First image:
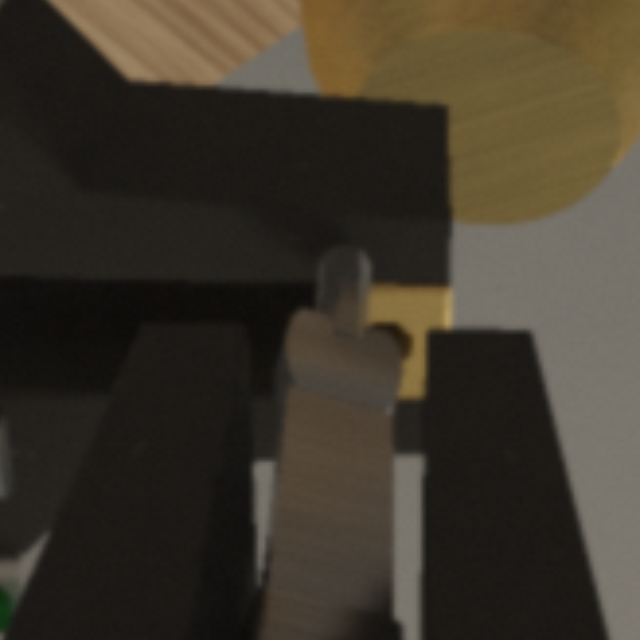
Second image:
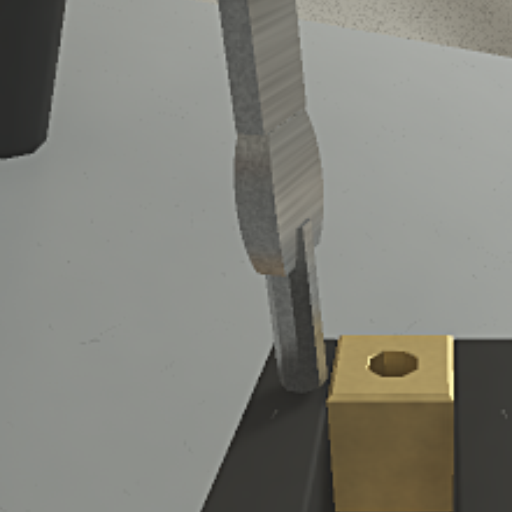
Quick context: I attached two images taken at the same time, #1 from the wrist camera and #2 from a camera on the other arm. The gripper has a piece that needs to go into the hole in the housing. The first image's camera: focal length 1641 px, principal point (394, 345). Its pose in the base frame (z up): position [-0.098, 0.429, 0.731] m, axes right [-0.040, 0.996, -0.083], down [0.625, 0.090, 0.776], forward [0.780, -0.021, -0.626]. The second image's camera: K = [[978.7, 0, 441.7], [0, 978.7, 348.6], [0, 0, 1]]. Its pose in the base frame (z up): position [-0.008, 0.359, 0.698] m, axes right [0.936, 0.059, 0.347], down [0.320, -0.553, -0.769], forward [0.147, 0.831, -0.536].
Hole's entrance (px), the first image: (385, 345)
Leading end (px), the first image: (344, 265)
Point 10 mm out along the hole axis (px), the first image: (381, 416)
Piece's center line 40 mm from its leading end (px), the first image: (326, 595)
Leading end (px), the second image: (303, 380)
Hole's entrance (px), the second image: (393, 363)
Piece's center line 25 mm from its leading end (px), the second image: (266, 65)
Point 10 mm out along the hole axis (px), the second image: (389, 253)
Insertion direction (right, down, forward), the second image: [0.00, 0.86, 0.52]
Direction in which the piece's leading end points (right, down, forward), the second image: [0.03, 0.87, 0.50]
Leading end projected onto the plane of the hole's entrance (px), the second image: (303, 383)
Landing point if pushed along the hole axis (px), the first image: (344, 263)
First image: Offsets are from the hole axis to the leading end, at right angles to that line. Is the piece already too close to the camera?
Yes
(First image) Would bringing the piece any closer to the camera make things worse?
Yes
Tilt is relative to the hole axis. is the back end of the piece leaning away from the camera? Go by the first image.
no
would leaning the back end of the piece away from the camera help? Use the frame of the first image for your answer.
yes
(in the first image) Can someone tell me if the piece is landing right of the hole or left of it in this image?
It's landing left of it.
